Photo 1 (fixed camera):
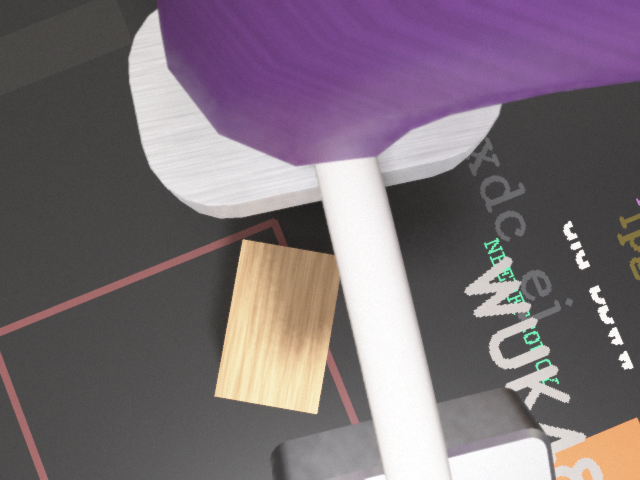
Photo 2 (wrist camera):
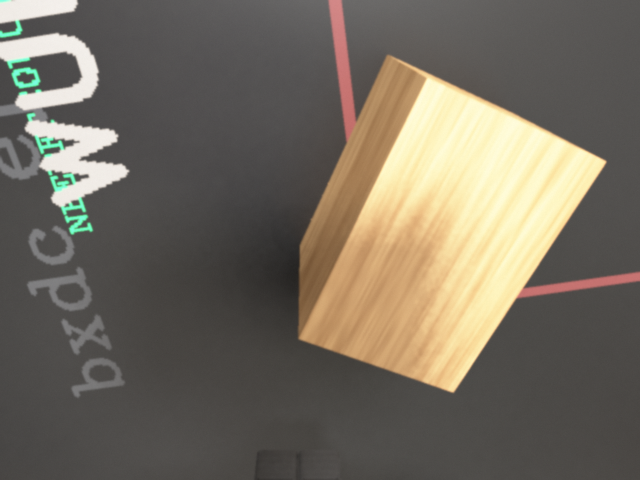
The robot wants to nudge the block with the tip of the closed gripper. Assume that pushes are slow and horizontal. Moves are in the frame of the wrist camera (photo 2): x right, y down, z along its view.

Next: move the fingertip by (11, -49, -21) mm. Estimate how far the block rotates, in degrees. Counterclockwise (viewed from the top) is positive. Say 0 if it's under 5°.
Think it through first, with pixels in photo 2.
The push goes from (298, 466) to (348, 267).
In photo 2, it goes mostly up.
The center of mass is at (418, 212). Projected to the push's height, it's at (432, 238).
The push's line passes left of the center of mass.
Pushing up, left of the center of mass, turns it clockwise.
Answer: -12

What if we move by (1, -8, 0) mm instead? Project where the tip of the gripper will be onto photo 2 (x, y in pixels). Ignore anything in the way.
(302, 433)

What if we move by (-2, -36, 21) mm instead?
(294, 304)
